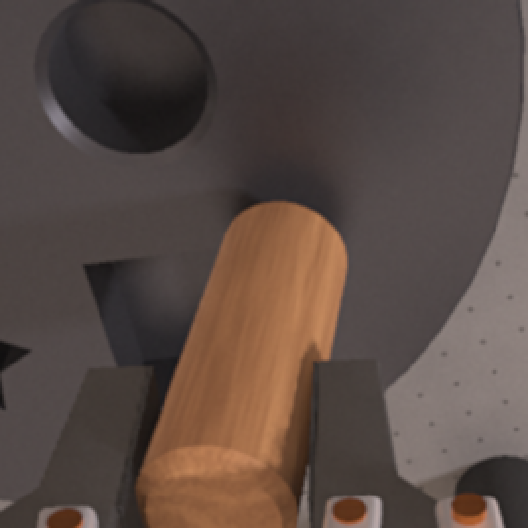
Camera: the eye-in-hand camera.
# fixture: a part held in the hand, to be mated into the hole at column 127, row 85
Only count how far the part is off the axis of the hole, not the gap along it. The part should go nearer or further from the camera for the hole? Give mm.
Nearer, 21.3 mm.

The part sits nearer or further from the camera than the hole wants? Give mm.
Further, 21.3 mm.

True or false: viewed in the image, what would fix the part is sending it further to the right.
False

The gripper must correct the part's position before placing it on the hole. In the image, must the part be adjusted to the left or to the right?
To the left

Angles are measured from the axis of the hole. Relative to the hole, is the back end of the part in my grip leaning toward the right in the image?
No

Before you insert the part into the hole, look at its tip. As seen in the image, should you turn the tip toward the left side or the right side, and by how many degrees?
The left side, 6 degrees
